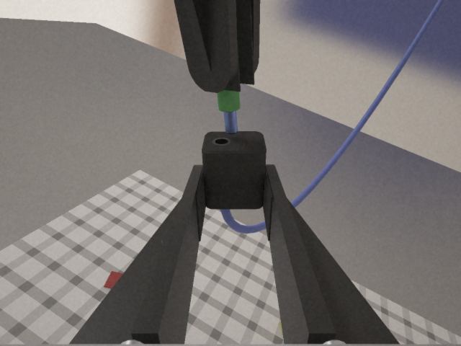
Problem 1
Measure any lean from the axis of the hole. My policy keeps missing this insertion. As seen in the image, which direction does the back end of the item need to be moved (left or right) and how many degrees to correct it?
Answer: Right, 5 degrees
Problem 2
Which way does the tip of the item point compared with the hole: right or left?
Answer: Right
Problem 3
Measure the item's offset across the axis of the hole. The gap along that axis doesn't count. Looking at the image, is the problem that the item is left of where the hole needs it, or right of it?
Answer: It's right of it.
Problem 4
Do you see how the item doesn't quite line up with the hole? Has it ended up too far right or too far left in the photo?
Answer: It's ended up too far right.
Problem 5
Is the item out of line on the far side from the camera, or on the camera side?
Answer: On the far side from the camera, 3.4 mm.
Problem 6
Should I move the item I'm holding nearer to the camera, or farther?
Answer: I should move it nearer.
